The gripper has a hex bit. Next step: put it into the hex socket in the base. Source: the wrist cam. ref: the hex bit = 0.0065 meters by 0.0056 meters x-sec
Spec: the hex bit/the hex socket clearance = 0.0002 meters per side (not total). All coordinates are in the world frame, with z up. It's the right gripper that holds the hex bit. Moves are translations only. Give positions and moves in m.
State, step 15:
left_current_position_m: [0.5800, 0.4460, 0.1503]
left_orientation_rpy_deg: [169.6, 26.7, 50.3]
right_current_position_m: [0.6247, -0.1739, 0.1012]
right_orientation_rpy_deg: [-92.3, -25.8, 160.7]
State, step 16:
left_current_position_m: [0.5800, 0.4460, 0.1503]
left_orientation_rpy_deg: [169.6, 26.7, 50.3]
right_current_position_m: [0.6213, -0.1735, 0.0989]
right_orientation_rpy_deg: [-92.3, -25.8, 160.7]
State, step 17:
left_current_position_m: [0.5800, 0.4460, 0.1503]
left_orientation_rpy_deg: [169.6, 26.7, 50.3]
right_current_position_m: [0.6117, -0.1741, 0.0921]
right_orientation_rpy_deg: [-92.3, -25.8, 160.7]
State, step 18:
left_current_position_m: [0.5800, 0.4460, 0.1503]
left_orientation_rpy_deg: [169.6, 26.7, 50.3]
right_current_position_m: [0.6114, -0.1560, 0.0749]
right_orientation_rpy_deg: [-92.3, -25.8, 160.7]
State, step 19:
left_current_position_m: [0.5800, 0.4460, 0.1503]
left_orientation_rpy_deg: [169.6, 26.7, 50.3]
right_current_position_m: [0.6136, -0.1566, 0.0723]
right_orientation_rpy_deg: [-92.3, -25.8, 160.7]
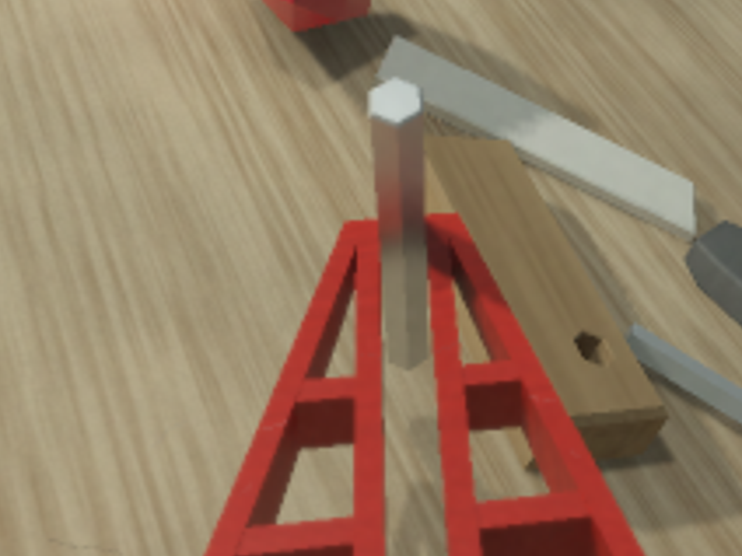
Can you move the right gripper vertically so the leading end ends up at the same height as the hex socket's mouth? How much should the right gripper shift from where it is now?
[0.0000, 0.0000, -0.0041]
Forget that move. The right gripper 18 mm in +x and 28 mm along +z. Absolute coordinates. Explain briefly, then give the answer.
Now at [0.6136, -0.1566, 0.0723]
Move by [0.0180, 0.0000, 0.0280]
x: 0.6136 + 0.0180 = 0.6316
y: -0.1566 + 0.0000 = -0.1566
z: 0.0723 + 0.0280 = 0.1003
Answer: [0.6316, -0.1566, 0.1003]
